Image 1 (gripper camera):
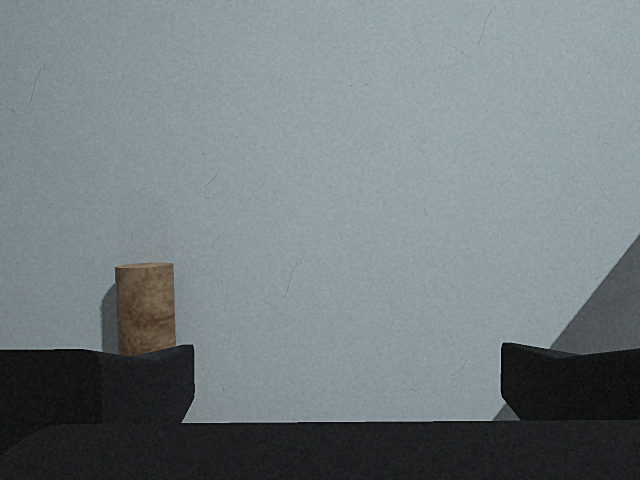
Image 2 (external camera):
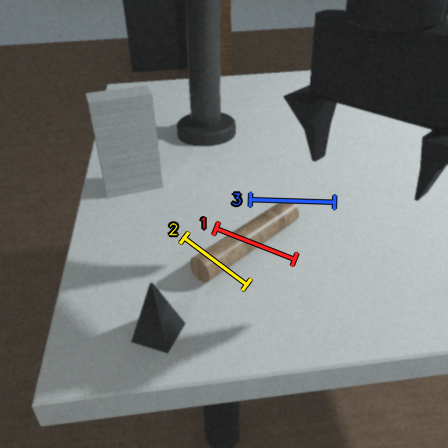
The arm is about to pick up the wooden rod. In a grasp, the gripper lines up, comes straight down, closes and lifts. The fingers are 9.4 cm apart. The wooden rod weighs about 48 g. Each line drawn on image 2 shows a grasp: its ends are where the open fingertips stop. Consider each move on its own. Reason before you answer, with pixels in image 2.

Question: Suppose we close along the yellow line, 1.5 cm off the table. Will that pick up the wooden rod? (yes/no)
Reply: Open fingertips: (184, 238) and (246, 284)
Way in: clear.
The fingers overlap it by 1.2 cm from their tips.
Width at the pads: 2.8 cm
Once gripped, the pads press on it about 10° from head-on.
Weight: about 48 g
Center of mass: (247, 237), 5.0 cm horizontally from the middle of where it's gripped
The pads can hold that.
Answer: yes

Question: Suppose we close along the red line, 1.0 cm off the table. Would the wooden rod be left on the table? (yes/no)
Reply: Open fingertips: (216, 228) and (294, 259)
Way in: clear.
The fingers overlap it by 1.7 cm from their tips.
Width at the pads: 2.8 cm
Once gripped, the pads press on it about 5° from head-on.
Weight: about 48 g
Center of mass: (247, 237), 0.1 cm horizontally from the middle of where it's gripped
The pads can hold that.
Answer: no
